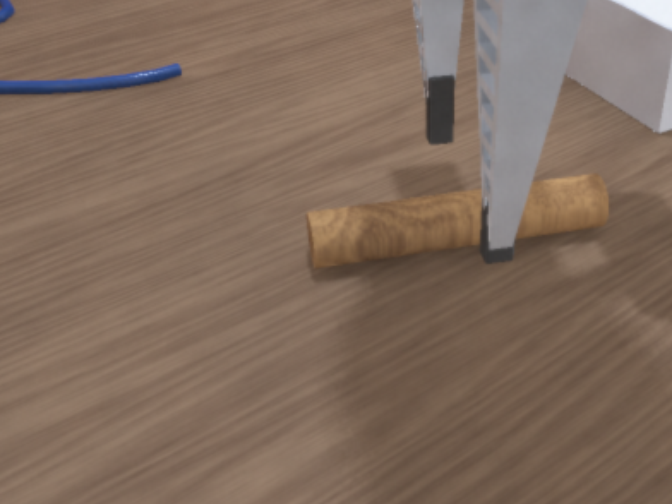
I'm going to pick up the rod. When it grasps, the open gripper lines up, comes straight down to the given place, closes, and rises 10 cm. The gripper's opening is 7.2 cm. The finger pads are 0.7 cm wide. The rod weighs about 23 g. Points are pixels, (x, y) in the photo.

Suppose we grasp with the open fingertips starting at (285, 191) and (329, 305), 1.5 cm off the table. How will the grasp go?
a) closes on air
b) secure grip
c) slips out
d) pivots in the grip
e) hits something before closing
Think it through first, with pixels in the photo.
Way in: clear.
The fingers overlap it by 0.5 cm from their tips.
They meet a corner or a slope.
That's too steep for friction to hold.
Answer: c
